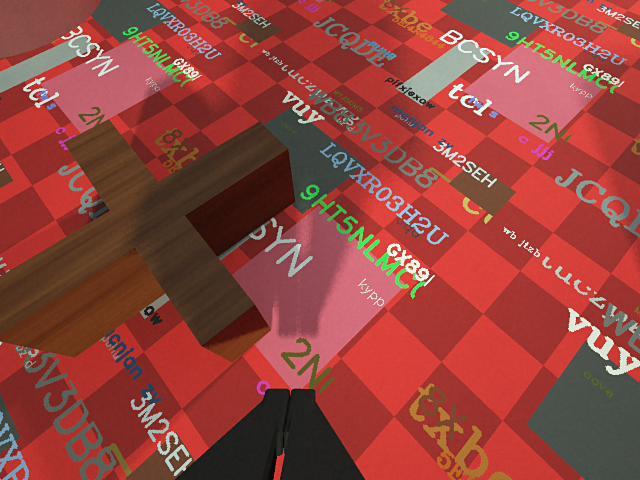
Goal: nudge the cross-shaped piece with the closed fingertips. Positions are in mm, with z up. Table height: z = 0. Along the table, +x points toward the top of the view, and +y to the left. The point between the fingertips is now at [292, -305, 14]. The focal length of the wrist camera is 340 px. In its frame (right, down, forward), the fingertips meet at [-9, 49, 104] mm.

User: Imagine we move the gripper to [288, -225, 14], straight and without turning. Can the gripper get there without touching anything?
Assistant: Yes.
